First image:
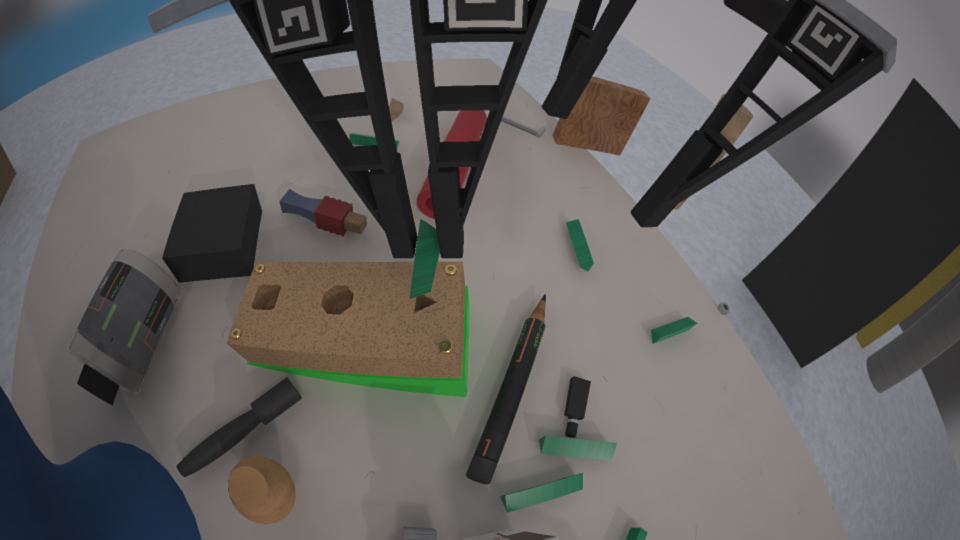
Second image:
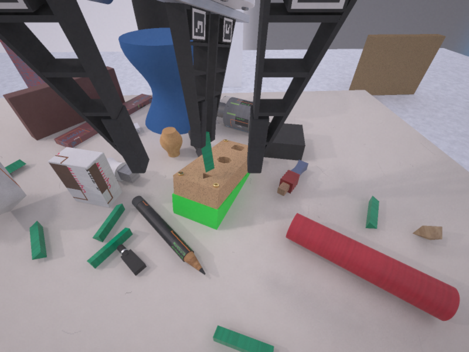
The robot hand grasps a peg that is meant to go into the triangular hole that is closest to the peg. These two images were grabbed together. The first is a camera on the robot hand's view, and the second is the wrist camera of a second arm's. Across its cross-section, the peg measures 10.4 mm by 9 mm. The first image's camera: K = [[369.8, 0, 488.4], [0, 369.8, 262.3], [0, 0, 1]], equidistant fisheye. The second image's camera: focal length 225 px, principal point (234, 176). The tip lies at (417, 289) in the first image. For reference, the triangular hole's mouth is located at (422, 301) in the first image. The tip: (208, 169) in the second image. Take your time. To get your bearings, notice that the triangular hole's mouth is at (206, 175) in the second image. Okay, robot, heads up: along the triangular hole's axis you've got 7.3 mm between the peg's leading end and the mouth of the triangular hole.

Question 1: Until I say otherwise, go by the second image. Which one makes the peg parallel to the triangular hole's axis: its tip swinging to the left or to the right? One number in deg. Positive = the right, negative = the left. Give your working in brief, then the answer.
Tip at (208, 169)
20 mm back along its center line: (205, 153)
If it were straight, that would be at (209, 150)
The difference has a component of 3.5 px to the left
At about 1.06 px/mm, that's 3.5 / 1.06 = 3.3 mm
Its tail end leans asin(3.3 / 20) = 9° that way, so its tip points to the right
=> -9

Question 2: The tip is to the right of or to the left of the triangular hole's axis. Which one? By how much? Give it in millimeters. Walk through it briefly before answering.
Tip at (208, 169), triangular hole at (206, 175)
Gap along the axis ≈ 7.3 mm
Pushed straight in, it lands at (208, 175)
Its miss has a component of 1.9 px to the right
Scale that way ≈ 0.99 px/mm
Offset = 1.9 / 0.99 = 1.9 mm
=> right, 1.9 mm

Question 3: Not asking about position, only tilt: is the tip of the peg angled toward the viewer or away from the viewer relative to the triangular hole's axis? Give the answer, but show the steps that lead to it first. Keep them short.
If it were straight, the peg would be seen about 60° from end-on
It's seen about 50° from end-on
Its tail end leans 60 - 50 = 10° toward the viewer, so its tip points away from the viewer
=> away
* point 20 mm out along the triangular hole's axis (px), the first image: (415, 275)
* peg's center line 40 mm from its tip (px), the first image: (426, 234)
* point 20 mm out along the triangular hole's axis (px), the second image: (207, 157)
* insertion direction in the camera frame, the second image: [-0.10, 0.85, 0.51]
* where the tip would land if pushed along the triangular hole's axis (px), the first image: (419, 298)
